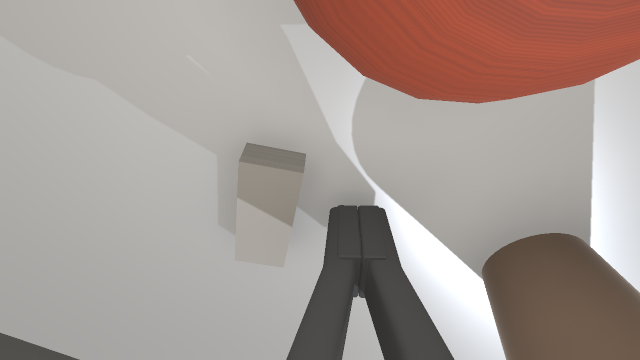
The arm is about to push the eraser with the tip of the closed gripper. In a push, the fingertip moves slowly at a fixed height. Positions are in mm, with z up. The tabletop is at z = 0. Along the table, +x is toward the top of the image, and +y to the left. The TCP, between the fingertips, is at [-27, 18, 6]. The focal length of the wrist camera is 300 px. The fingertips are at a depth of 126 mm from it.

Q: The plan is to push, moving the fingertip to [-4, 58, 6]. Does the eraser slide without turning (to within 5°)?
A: No

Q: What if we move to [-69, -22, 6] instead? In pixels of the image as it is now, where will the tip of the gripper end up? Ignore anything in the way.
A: [428, 286]

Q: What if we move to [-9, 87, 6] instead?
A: [181, 190]
